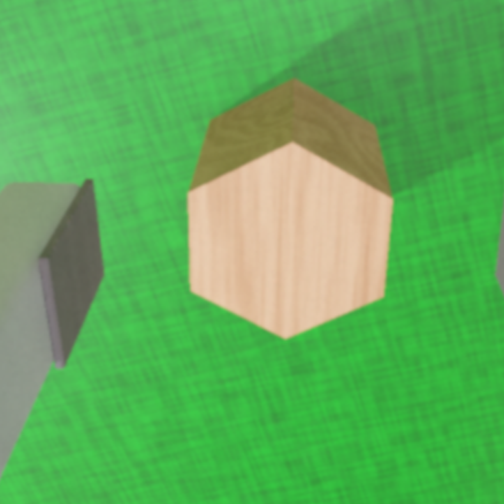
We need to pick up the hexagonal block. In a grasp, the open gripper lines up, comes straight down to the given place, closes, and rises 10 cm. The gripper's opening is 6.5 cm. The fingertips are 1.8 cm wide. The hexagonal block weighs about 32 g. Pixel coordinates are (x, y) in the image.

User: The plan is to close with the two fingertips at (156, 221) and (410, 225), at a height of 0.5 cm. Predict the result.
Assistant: It's held firmly, and lifts cleanly.
